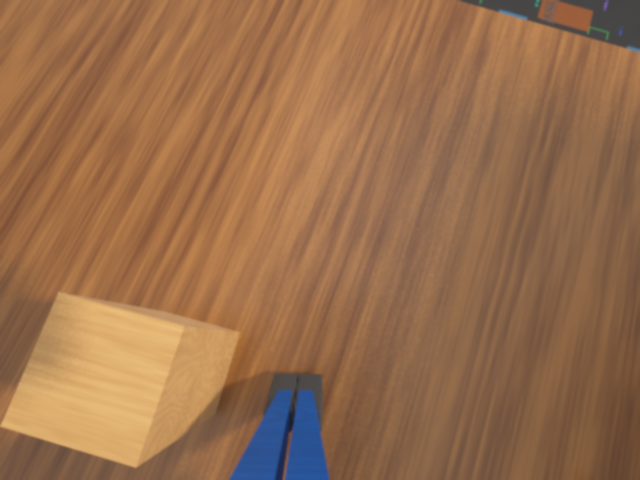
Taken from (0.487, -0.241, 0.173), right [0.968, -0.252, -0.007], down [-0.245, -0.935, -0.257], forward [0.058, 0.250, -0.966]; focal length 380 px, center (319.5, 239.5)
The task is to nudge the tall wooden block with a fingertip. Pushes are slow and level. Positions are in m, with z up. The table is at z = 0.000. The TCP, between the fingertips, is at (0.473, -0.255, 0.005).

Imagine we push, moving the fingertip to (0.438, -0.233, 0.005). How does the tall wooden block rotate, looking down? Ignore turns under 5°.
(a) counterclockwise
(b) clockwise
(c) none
a

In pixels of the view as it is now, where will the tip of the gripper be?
(205, 351)

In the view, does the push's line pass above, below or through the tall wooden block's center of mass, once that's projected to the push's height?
Above it
